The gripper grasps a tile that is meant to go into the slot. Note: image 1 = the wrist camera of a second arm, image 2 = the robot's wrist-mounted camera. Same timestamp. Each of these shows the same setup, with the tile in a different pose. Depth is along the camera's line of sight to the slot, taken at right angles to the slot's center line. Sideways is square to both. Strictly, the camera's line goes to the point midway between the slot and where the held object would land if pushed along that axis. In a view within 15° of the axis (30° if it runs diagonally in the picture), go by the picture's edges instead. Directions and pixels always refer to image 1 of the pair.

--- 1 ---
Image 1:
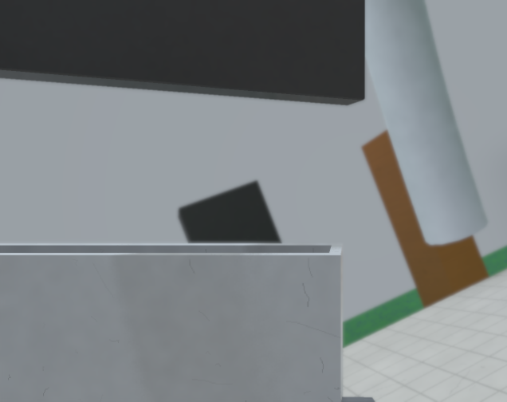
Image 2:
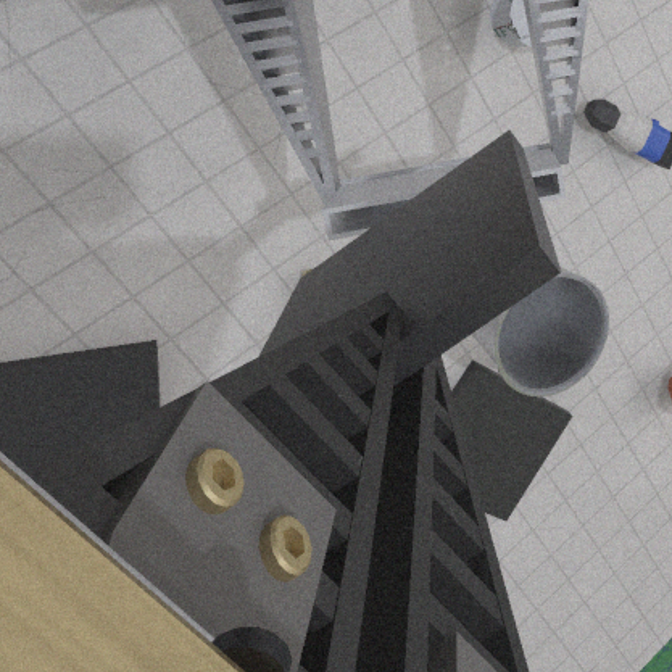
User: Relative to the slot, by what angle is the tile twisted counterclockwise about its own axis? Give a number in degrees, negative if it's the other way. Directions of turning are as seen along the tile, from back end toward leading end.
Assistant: 26.1
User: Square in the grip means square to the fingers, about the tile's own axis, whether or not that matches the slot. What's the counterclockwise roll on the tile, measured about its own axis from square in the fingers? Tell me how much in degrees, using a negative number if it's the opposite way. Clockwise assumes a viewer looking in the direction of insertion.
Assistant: 0.0
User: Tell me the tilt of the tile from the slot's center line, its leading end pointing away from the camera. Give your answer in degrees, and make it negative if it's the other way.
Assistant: -4.2

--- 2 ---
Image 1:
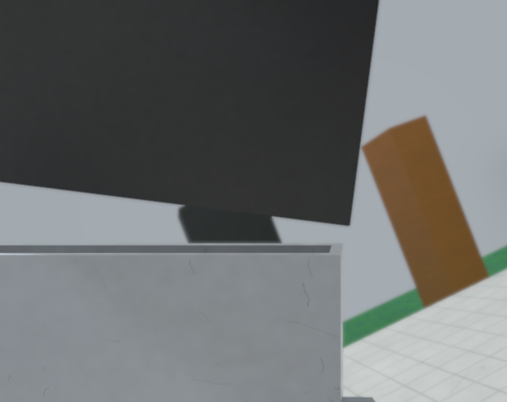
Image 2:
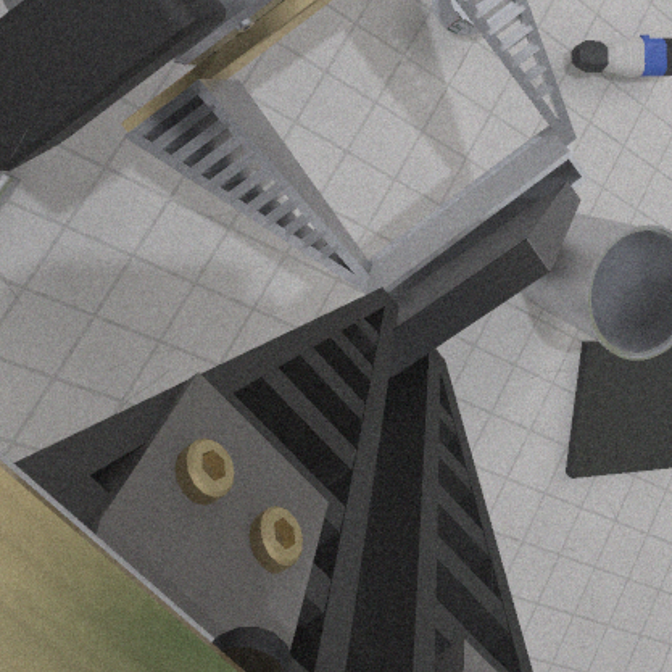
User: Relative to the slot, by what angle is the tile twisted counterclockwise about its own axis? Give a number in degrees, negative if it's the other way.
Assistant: -0.6
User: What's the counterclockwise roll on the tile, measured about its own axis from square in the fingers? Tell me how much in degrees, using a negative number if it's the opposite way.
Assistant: 1.1
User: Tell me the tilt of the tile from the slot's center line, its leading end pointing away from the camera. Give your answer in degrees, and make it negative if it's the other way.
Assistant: 17.0

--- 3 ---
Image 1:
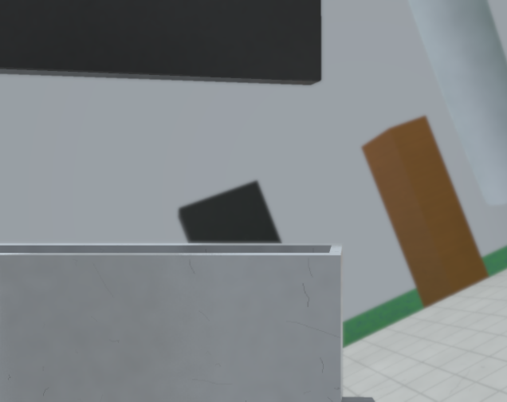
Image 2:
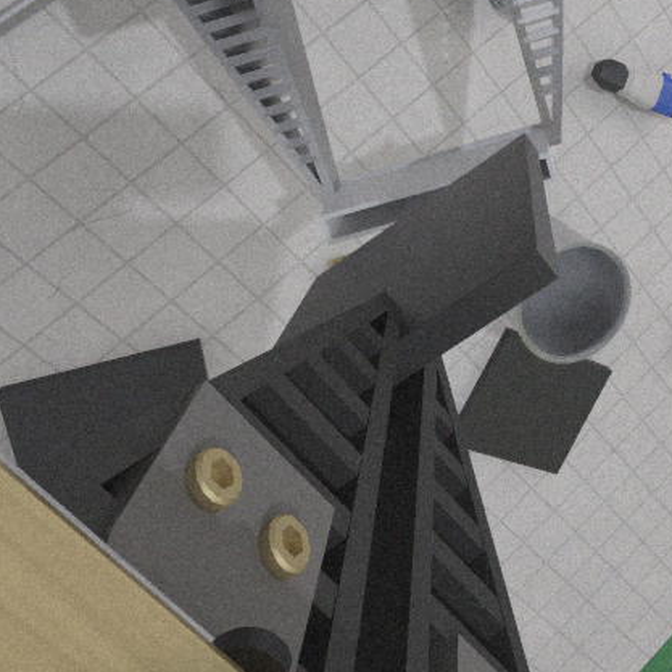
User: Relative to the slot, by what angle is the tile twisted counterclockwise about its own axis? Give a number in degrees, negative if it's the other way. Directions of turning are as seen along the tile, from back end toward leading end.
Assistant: 19.4
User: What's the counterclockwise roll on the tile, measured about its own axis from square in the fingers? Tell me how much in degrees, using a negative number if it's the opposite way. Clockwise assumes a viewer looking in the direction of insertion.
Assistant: 0.0
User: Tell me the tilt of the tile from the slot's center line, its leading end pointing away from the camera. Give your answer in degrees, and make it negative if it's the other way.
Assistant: 0.1

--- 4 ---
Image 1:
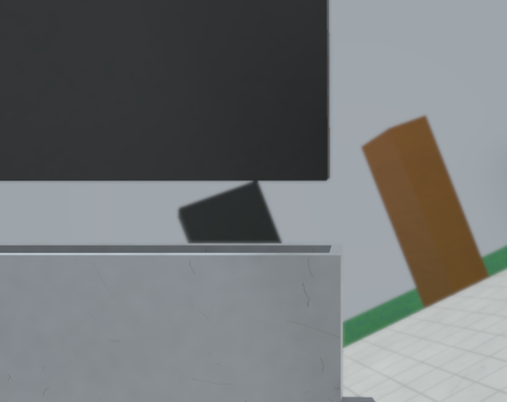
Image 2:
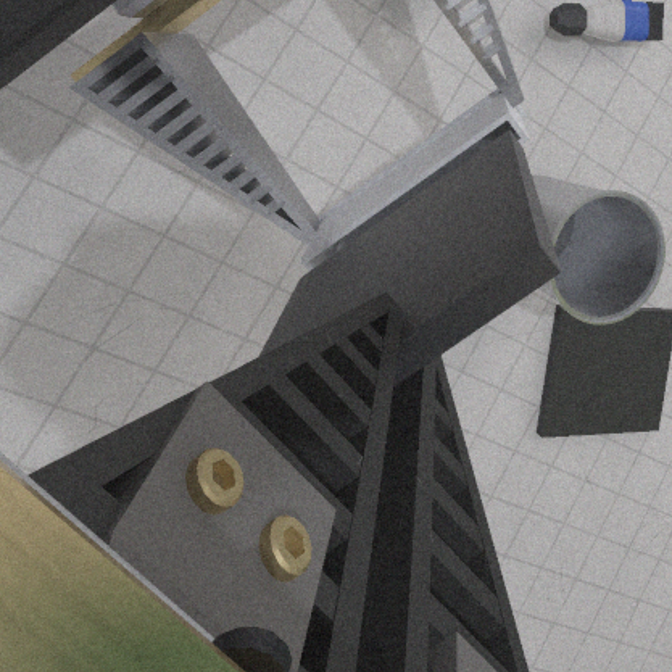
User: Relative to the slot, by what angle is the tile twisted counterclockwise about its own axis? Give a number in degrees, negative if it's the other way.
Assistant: 0.0
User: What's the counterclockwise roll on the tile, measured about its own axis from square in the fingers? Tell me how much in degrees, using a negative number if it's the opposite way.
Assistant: 0.0
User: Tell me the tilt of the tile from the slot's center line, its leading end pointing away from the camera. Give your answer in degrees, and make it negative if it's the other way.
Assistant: 0.0
